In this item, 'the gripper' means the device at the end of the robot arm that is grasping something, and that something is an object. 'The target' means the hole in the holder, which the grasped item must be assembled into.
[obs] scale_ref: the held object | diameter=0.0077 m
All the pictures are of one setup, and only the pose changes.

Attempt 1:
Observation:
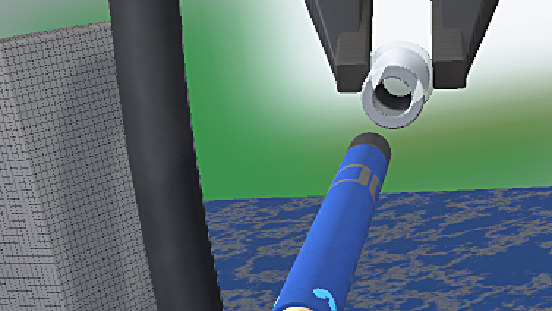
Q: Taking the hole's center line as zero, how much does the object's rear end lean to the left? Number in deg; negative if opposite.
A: 0

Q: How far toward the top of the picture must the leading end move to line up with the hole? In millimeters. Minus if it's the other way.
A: 0.0
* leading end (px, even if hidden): (370, 152)

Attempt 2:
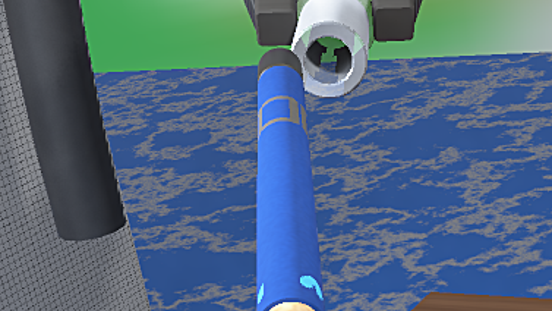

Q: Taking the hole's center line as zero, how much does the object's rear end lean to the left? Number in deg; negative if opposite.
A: -6
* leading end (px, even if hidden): (279, 67)

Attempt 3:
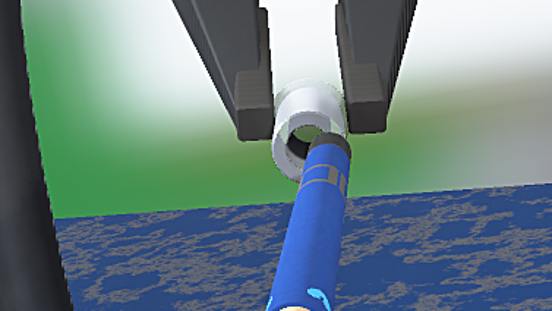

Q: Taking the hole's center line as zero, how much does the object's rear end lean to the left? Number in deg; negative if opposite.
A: 3

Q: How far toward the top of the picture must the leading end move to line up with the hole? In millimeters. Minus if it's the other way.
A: -1.6
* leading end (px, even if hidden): (330, 152)

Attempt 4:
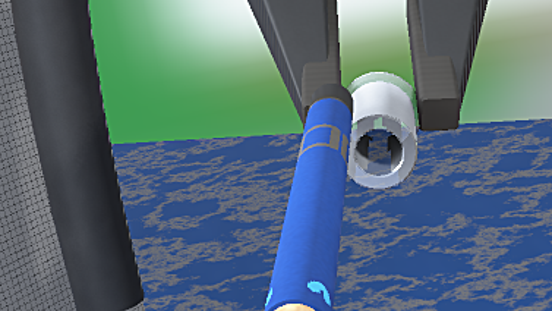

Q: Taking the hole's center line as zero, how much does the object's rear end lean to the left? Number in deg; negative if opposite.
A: 0

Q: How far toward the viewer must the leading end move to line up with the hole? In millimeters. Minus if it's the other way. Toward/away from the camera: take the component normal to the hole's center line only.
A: -8.6
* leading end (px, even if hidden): (332, 103)

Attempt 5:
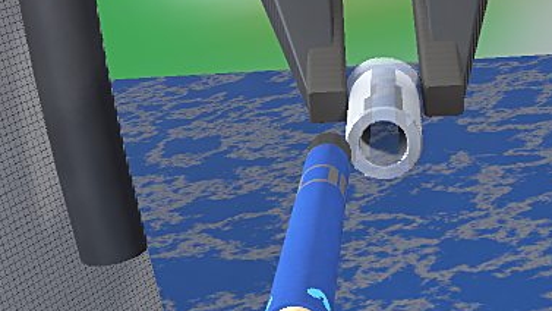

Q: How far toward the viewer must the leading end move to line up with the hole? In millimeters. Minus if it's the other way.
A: 1.4
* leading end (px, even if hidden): (330, 152)

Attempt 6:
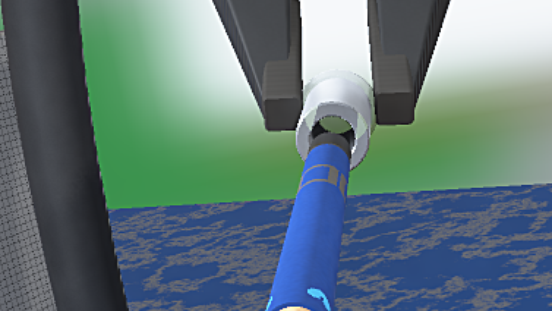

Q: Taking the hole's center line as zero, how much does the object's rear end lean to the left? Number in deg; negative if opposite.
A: 0

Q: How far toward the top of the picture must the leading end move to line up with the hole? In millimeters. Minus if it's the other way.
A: 0.0
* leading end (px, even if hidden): (330, 152)
